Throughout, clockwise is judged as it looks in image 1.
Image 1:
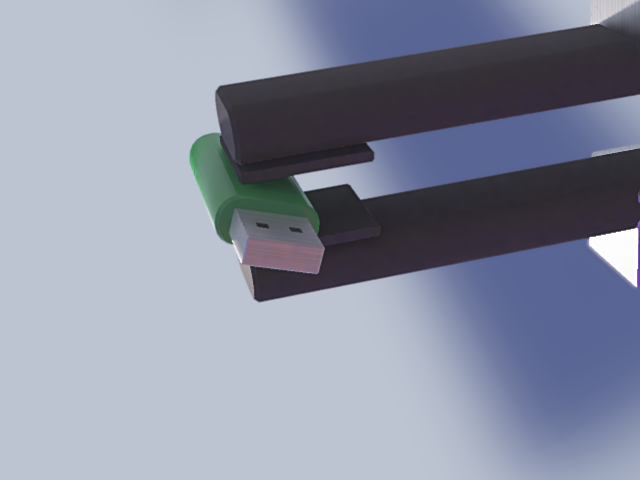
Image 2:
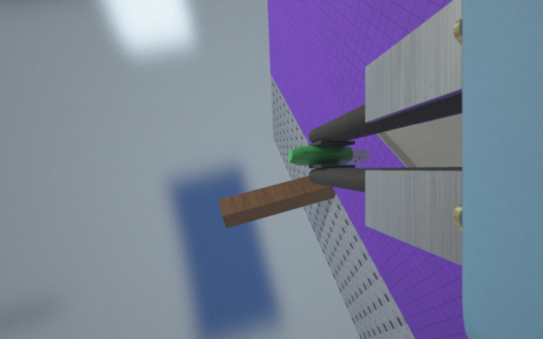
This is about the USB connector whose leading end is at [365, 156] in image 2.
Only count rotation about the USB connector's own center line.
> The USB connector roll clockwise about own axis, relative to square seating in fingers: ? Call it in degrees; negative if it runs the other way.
19
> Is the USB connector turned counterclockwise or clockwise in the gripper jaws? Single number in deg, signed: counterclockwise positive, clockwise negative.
-19
